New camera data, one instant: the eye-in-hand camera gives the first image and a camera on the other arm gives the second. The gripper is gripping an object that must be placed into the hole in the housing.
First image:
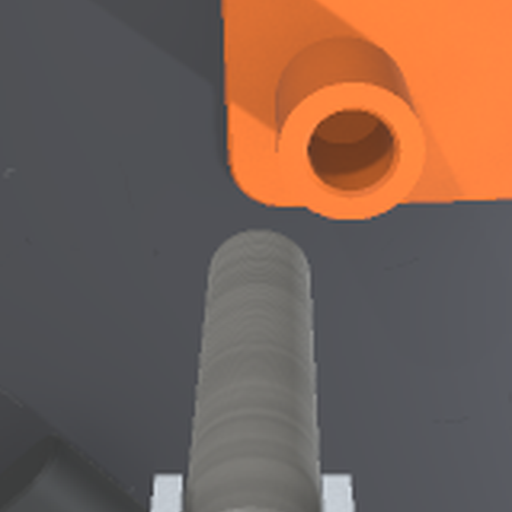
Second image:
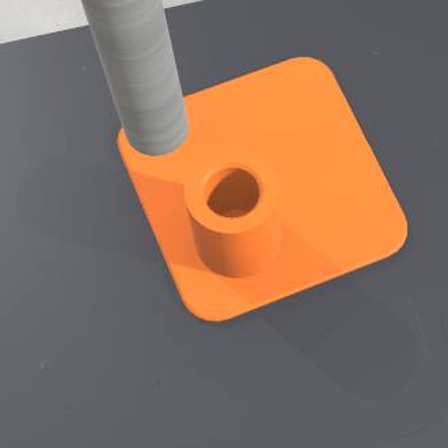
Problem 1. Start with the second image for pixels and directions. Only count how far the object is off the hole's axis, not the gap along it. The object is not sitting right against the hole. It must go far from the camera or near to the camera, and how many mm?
Far from the camera, by 5.9 mm.
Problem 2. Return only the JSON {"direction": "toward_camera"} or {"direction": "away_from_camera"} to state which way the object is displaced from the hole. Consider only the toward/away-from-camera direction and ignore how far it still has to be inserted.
{"direction": "toward_camera"}
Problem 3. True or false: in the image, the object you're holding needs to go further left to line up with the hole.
False
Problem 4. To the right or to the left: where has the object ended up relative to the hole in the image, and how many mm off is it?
To the left, 16.1 mm
